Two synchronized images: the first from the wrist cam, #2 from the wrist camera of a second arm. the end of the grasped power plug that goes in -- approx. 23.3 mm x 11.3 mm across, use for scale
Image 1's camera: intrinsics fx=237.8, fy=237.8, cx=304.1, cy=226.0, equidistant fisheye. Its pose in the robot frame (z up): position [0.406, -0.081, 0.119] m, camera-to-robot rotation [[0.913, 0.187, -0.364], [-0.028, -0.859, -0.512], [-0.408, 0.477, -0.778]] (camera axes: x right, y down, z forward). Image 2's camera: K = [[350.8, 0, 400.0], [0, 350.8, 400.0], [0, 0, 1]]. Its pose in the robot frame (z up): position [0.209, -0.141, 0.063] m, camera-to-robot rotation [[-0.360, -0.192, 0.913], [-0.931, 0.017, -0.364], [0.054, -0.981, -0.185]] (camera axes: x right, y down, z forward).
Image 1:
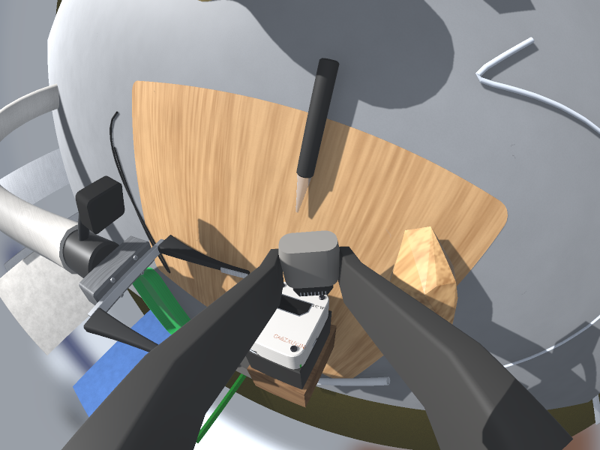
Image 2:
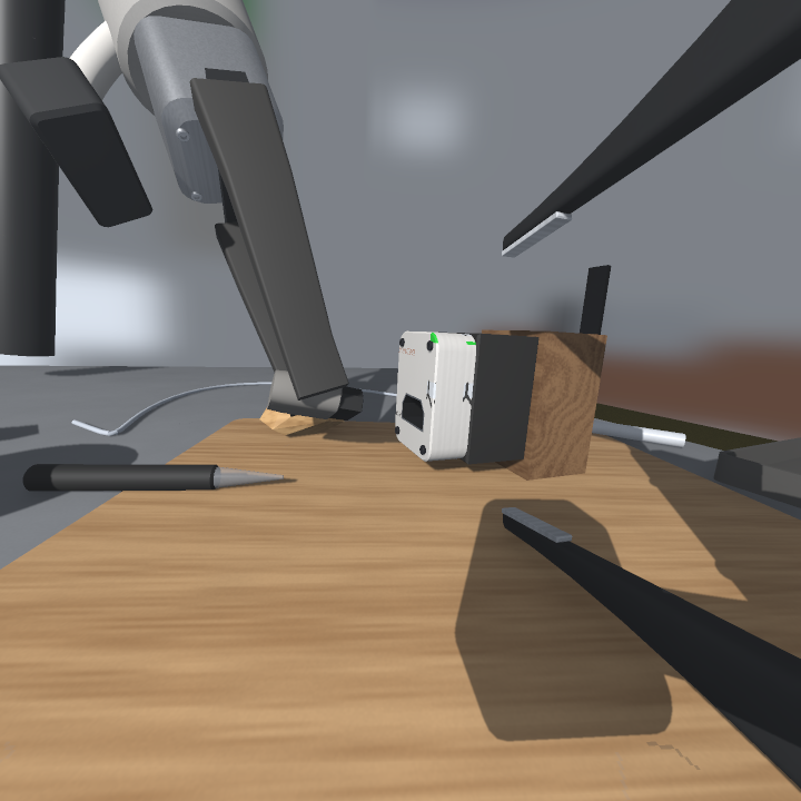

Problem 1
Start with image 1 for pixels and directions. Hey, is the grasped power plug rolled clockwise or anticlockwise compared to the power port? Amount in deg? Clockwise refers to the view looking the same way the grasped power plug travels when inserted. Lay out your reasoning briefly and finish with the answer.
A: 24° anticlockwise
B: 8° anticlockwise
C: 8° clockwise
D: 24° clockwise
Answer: Across its tip, its midline runs from [293, 288] to [333, 286]
Matched to the power port, that would run from [295, 282] to [332, 293]
So it's rolled about 24° anticlockwise
=> A
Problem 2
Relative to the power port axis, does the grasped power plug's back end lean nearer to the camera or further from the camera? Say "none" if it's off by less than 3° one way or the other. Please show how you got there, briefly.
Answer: Tip at [313, 287]
30 mm back along its center line: [309, 253]
If it were straight, that would be at [312, 246]
The difference has a component of 6.4 px nearer to the camera
At about 1.2 px/mm, that's 6.4 / 1.2 = 5.3 mm
Its back end leans asin(5.3 / 30) = 10° that way, so its tip points further from the camera
=> nearer
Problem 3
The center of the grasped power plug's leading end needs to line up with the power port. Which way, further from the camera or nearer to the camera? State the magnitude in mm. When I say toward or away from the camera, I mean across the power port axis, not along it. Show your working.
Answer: Image 1: tip at [313, 287], power port at [291, 305]
Image 2: tip at [355, 405], power port at [412, 410]
Let g be the gap along the axis, d the offset away from image 1's camera, and s the offset to the right in image 1
s ≈ 13.8 mm
In image 1 it looks 8.9 mm out along the axis: 0.65 g + 0.76 d - 0.05 s = 8.9
In image 2 it looks 26.8 mm out along the axis: 0.92 g - 0.09 d + 0.38 s = 26.8
Solving: g = 22.8 mm, d = -6.8 mm
=> 6.8 mm further
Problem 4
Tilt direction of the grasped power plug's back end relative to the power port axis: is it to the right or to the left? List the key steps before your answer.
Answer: Tip at [313, 287]
30 mm back along its center line: [309, 253]
If it were straight, that would be at [312, 246]
The difference has a component of 4.3 px to the left
At about 2.01 px/mm, that's 4.3 / 2.01 = 2.1 mm
Its back end leans asin(2.1 / 30) = 4° that way, so its tip points to the right
=> left
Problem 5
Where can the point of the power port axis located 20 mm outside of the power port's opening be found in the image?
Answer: [289, 284]
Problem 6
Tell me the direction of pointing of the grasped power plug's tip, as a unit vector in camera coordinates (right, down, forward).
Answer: [0.09, 0.75, 0.66]
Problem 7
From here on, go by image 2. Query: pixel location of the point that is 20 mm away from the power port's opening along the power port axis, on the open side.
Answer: [370, 411]
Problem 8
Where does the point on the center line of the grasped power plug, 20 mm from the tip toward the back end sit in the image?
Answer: [313, 397]
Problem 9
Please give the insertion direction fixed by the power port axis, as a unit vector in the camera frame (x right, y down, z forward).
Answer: [0.93, -0.02, 0.36]
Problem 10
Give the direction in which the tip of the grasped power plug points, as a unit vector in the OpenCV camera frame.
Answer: [0.91, 0.17, 0.38]
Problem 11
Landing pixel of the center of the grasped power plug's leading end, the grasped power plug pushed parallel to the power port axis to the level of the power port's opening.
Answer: [400, 404]
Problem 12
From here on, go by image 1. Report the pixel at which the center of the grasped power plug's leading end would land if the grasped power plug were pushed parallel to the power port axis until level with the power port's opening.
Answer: [313, 311]
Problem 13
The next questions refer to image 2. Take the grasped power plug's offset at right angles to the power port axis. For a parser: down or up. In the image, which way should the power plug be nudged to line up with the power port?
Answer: down
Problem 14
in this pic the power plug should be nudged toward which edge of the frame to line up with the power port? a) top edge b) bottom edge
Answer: b
